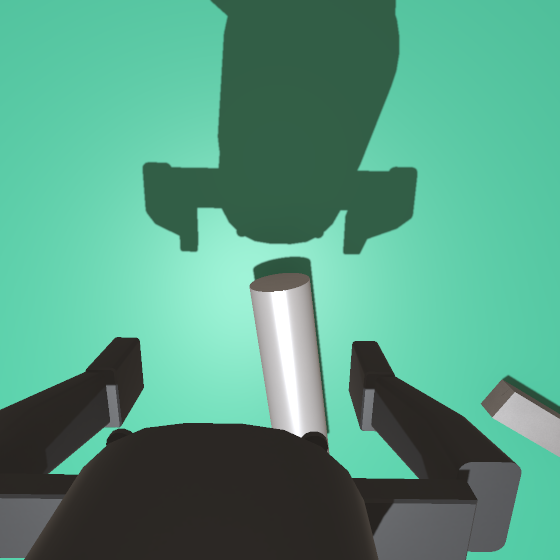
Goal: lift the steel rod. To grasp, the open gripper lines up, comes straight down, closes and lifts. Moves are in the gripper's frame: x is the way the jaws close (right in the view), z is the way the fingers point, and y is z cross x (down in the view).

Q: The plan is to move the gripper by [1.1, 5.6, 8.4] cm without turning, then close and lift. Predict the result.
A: It's held firmly, and lifts cleanly.

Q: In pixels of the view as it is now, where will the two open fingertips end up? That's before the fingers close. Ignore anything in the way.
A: [215, 380] and [337, 382]

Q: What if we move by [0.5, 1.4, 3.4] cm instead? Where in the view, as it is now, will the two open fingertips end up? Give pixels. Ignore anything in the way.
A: [182, 355] and [346, 357]

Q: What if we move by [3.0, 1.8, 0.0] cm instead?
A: [229, 411] and [429, 414]
